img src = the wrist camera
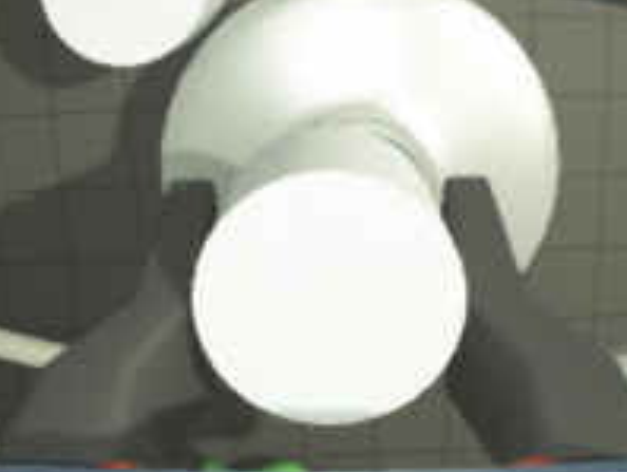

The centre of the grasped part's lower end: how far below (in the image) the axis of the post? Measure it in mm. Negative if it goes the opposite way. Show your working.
Leading end at (328, 230), post at (363, 192)
Gap along the axis ≈ 23.2 mm
Pushed straight on, it lands at (330, 187)
Its miss has a component of 5.1 px up in the image
Scale that way ≈ 5.89 px/mm
Offset = 5.1 / 5.89 = 0.9 mm
Final answer: -0.9

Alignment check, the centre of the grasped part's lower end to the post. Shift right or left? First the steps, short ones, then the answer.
Leading end at (328, 230), post at (363, 192)
Gap along the axis ≈ 23.2 mm
Pushed straight on, it lands at (330, 187)
Its miss has a component of 33.8 px left
Scale that way ≈ 6.09 px/mm
Offset = 33.8 / 6.09 = 5.6 mm
Final answer: Right

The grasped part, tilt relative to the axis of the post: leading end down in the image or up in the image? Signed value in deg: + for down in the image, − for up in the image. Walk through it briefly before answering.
Leading end at (328, 230)
20 mm back along its center line: (329, 281)
If it were straight, that would be at (327, 282)
The difference has a component of 1.1 px up in the image
At about 8.07 px/mm, that's 1.1 / 8.07 = 0.1 mm
Its tail end leans asin(0.1 / 20) = 0° that way
Final answer: 0
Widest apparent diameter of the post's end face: 143 px
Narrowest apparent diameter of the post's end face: 137 px
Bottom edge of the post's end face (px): (363, 260)
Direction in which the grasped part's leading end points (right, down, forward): [-0.01, -0.31, 0.95]
